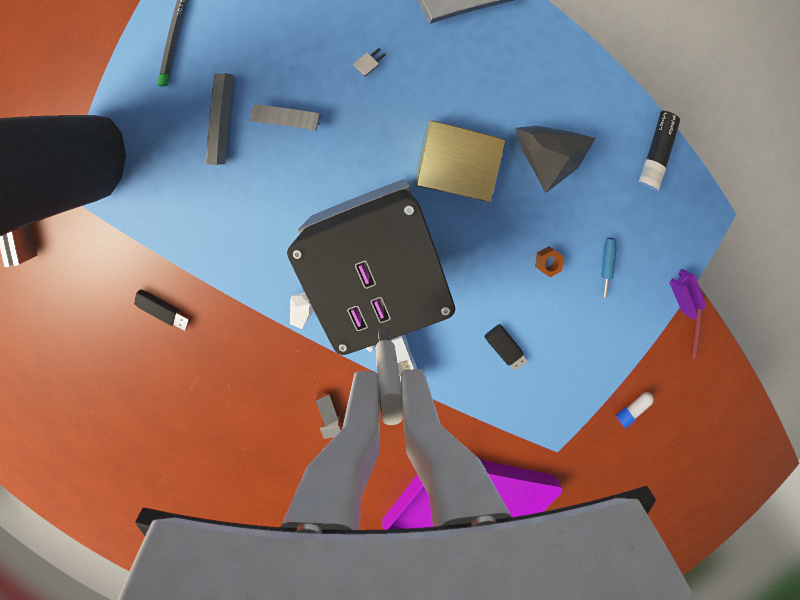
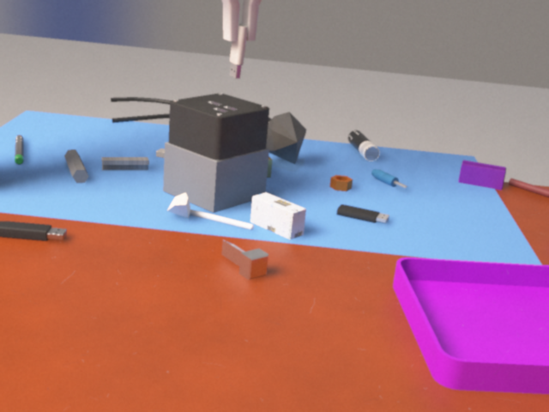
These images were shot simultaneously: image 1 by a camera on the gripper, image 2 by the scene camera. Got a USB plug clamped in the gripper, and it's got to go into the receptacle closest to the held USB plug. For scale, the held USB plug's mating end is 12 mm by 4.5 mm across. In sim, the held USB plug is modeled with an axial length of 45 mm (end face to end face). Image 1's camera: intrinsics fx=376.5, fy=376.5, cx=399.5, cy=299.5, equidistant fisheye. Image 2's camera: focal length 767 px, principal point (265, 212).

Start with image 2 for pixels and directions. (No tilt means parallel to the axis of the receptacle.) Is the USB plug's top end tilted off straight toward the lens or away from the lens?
Toward the lens, 2 degrees.

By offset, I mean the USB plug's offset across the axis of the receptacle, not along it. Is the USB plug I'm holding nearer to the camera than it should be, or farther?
It's nearer than it should be.

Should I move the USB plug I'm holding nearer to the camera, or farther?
I should move it farther.

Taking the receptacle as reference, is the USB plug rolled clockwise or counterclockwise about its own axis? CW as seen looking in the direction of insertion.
Clockwise

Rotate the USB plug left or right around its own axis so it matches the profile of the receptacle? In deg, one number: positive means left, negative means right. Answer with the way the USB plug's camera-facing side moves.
-19

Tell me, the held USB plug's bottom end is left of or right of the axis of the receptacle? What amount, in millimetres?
Right, 1.7 mm

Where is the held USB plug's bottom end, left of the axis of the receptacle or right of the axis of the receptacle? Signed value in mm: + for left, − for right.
-1.7

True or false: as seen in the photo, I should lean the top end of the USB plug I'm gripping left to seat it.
True

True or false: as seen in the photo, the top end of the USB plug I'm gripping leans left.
False

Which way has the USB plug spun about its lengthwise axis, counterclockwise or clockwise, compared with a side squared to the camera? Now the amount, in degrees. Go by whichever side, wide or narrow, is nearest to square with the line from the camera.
Unclear from this view: probably between 19° counterclockwise and 53° counterclockwise. A closer look or another angle would help.
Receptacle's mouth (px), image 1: (380, 310)
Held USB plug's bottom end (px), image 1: (383, 340)
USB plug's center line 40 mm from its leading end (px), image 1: (390, 400)
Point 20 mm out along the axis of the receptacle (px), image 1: (381, 328)
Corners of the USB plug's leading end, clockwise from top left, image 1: (378, 329), (388, 328), (389, 351), (379, 352)
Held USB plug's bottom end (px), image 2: (234, 76)
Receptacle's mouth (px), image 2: (230, 108)
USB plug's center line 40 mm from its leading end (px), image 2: (240, 30)
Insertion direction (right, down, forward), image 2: [-0.08, 0.93, 0.36]
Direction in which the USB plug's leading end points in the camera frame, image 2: [-0.14, 0.91, 0.38]
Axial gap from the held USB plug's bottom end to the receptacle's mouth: 28.2 mm
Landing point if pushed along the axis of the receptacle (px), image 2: (232, 108)
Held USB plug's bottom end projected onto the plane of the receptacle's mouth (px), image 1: (382, 313)
